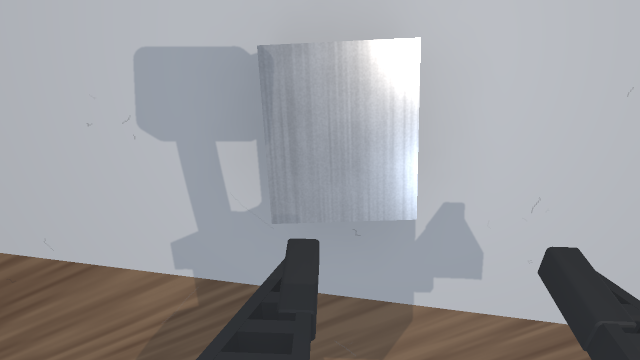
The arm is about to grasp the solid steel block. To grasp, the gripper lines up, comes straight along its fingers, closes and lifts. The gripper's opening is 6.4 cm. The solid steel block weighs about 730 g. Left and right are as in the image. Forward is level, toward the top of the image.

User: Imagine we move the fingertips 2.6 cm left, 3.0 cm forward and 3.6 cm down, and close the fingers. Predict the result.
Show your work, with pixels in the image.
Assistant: Open fingertips: (251, 130) and (430, 135)
Their height above the table: 2.0 cm
Way in: clear.
The fingers overlap it by 1.2 cm from their tips.
Width at the pads: 5.1 cm
Once gripped, the pads press on it head-on.
Weight: about 730 g
Center of mass: (340, 129)
The pads can hold that.
Answer: It's held firmly, and lifts cleanly.

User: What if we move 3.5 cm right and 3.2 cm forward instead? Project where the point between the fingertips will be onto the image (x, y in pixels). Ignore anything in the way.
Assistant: (571, 149)

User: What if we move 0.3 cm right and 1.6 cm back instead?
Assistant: (436, 305)

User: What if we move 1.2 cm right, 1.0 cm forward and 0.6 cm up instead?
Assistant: (482, 232)

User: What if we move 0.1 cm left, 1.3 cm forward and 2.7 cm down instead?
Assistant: (412, 185)

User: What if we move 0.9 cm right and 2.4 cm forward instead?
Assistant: (470, 176)

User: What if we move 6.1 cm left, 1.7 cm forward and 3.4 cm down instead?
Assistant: (241, 168)
